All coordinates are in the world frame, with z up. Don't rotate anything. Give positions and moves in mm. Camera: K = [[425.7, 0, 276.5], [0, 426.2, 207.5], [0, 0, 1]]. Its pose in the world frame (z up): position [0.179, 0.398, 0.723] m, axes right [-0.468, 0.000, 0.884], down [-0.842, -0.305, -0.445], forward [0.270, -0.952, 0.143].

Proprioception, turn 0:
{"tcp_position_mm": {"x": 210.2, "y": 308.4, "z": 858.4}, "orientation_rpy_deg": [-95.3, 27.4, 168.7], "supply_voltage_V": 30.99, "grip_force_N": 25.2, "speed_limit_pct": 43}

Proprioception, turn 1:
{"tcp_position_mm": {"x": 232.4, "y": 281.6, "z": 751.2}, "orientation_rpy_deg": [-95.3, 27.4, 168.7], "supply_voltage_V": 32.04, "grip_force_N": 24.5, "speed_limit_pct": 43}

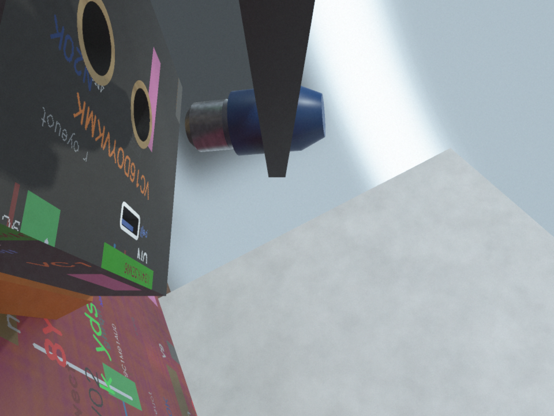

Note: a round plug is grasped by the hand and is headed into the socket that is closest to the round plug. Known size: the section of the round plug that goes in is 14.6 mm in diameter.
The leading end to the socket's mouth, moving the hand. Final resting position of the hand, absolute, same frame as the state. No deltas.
{"x": 239.3, "y": 287.7, "z": 740.0}
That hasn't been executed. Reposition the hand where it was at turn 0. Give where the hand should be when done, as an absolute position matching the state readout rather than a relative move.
{"x": 210.2, "y": 308.4, "z": 858.4}
